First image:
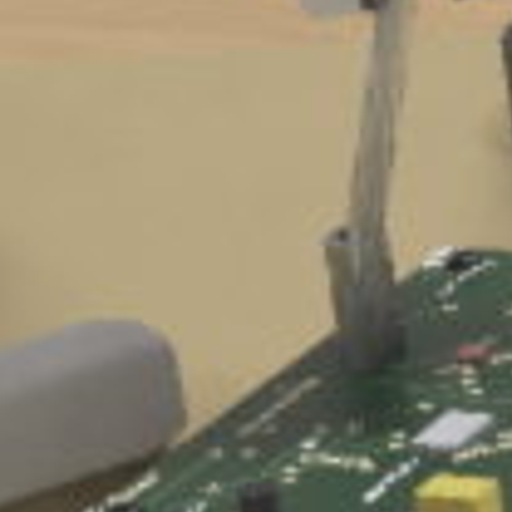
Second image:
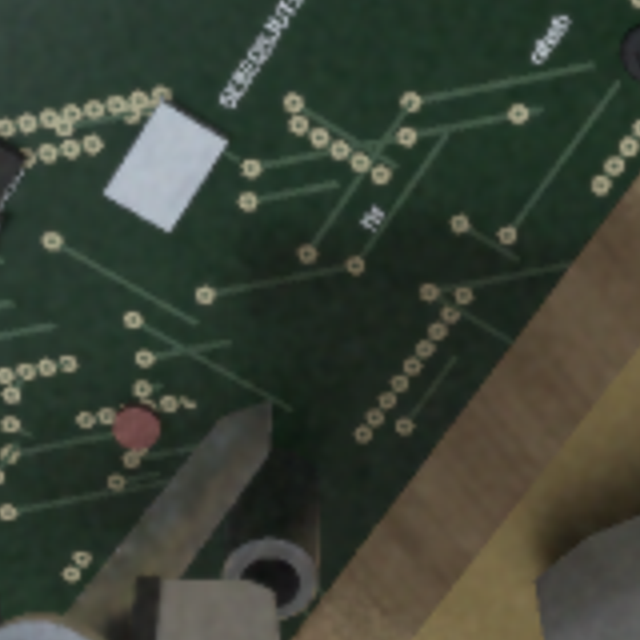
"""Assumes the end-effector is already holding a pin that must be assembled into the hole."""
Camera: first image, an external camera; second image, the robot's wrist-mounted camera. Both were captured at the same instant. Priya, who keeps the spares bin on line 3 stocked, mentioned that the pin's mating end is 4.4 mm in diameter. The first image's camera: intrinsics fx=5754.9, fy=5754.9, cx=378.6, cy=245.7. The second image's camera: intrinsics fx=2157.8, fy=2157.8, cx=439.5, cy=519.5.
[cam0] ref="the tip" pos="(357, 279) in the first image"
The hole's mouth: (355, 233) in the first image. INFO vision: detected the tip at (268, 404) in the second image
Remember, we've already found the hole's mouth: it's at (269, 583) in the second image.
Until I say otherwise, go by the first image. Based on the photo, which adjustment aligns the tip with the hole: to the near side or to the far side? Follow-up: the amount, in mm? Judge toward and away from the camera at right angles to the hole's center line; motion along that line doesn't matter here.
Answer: Far side, 16 mm
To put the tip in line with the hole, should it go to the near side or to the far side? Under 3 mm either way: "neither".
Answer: Far side
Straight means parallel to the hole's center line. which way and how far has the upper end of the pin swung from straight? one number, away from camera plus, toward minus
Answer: -3°
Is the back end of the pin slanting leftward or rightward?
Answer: It slants rightward.
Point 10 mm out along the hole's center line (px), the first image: (342, 152)
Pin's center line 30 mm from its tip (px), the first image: (392, 33)
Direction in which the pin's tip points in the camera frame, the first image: [-0.13, 0.92, 0.37]
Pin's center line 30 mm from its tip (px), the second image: (125, 593)
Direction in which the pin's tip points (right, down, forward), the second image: [0.23, -0.44, 0.86]
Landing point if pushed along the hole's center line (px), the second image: (268, 403)
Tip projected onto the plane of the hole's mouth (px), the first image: (357, 281)
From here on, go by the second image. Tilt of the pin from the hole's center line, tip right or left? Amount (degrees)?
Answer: Right, 16°
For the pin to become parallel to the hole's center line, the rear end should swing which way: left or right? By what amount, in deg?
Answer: Right, 16°
